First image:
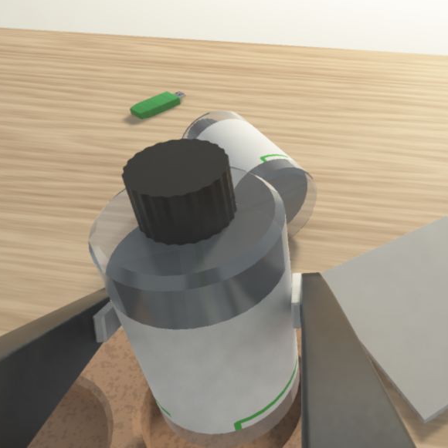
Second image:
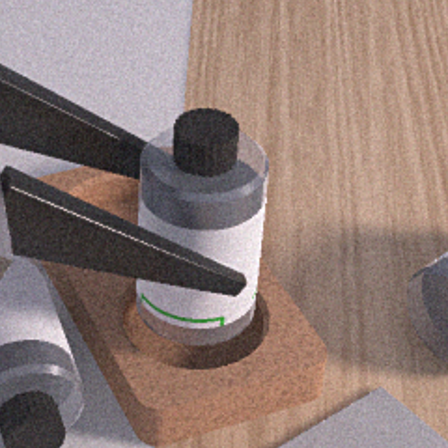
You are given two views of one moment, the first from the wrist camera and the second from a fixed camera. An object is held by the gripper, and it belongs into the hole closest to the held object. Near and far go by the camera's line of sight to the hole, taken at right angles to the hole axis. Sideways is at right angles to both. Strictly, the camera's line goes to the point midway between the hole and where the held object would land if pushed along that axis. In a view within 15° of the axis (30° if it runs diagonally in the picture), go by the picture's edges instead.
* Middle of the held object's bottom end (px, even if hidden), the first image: [231, 383]
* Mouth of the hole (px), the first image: [223, 395]
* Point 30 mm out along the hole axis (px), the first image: [206, 335]
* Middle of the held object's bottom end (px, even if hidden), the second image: [194, 307]
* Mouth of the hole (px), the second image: [193, 314]
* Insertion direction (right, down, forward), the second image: [0.04, 0.76, 0.65]
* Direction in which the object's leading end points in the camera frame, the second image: [0.03, 0.76, 0.65]
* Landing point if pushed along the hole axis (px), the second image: [193, 321]
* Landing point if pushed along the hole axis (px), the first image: [234, 395]
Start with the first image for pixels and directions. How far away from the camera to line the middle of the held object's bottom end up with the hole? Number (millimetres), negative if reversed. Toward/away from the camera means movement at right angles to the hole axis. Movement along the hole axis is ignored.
1.4
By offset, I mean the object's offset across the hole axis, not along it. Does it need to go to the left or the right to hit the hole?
left
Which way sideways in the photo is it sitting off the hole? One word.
right
